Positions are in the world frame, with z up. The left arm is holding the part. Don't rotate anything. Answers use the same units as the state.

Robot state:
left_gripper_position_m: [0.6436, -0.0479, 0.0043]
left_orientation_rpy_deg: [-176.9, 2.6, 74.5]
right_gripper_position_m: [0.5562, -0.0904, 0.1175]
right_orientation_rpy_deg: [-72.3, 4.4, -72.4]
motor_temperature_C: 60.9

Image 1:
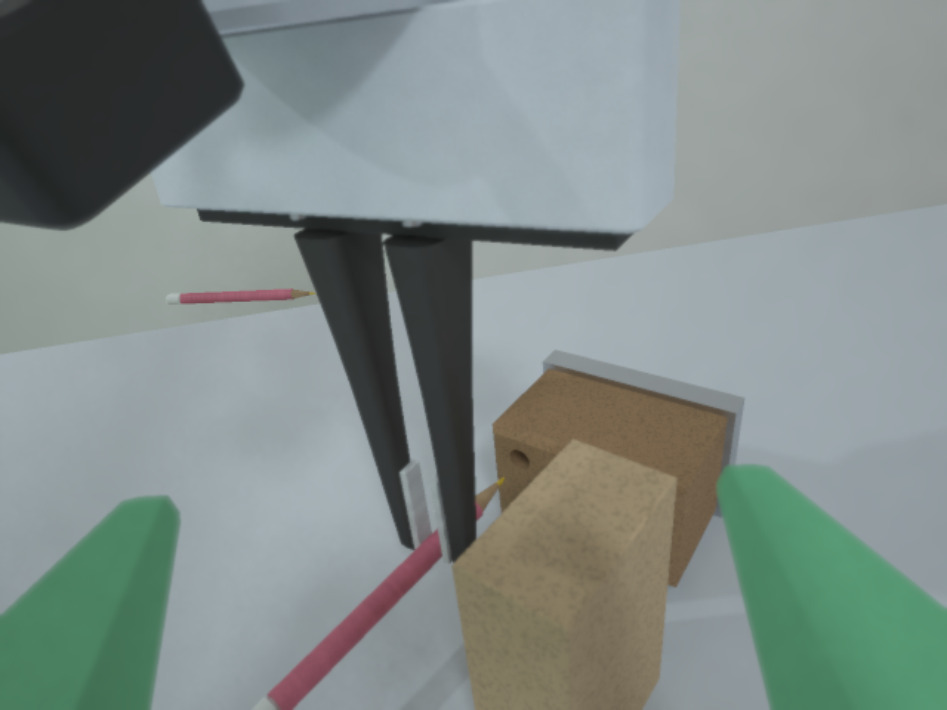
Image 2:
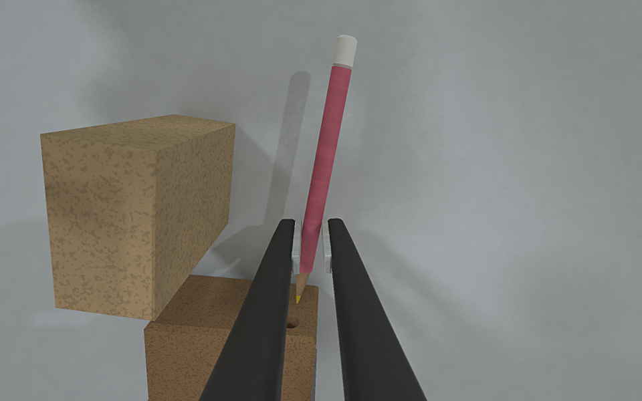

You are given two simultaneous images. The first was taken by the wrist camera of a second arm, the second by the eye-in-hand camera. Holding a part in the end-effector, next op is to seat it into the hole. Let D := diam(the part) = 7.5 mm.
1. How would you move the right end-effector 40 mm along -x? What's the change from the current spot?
[-0.0400, 0.0000, 0.0000]
